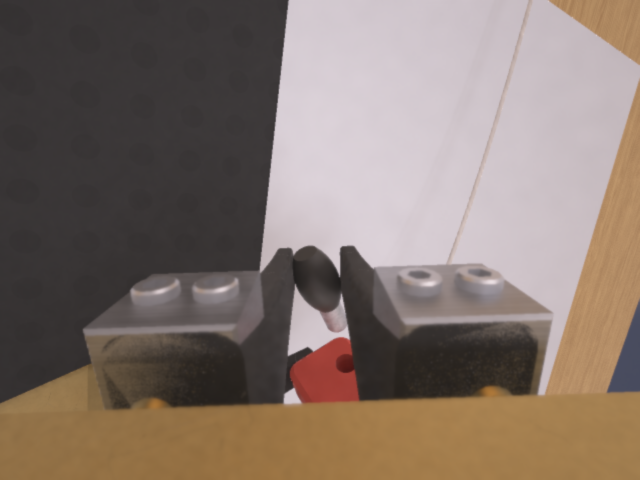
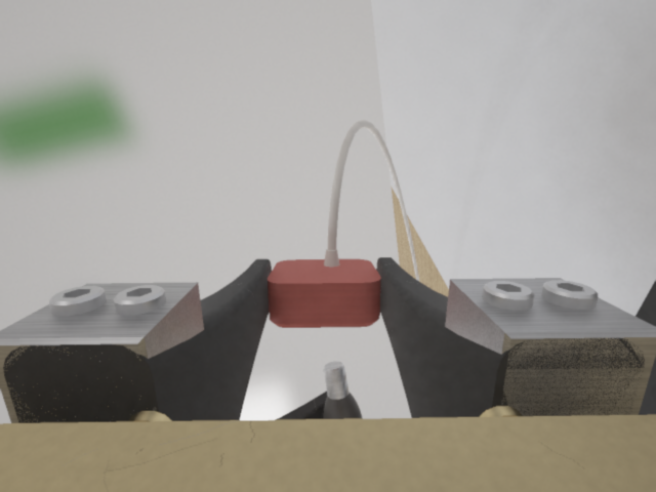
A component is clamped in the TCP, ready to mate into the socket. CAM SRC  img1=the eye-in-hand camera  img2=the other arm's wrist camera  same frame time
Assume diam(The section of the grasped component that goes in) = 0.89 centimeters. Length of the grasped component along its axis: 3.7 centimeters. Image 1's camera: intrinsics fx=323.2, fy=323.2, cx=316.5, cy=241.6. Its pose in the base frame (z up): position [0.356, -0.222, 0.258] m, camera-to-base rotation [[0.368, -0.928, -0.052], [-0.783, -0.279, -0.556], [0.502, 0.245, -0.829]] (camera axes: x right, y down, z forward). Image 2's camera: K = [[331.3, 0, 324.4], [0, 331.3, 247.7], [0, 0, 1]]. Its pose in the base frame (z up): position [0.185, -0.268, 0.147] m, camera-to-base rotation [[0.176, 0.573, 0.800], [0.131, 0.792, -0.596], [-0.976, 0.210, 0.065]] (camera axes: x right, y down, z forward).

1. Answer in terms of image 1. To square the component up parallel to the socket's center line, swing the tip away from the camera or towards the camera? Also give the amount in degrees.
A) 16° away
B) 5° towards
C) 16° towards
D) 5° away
D
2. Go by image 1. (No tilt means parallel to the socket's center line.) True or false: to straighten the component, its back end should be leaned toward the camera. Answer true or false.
true
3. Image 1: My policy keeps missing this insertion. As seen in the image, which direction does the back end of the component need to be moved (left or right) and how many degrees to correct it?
Right, 11 degrees
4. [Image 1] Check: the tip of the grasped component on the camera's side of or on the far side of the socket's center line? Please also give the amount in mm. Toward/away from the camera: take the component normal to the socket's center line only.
far side, 0.2 mm
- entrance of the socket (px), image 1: (345, 363)
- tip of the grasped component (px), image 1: (338, 325)
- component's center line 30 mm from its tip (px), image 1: (312, 268)
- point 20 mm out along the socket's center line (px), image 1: (341, 334)
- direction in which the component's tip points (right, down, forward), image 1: [0.34, 0.80, 0.50]
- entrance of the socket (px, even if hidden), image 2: (332, 304)
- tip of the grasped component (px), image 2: (333, 365)
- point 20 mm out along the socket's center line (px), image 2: (332, 351)
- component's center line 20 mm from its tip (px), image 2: (341, 412)
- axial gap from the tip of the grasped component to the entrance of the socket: 26.0 mm
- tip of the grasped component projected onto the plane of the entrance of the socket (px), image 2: (333, 304)
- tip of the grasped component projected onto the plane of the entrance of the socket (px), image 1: (344, 363)
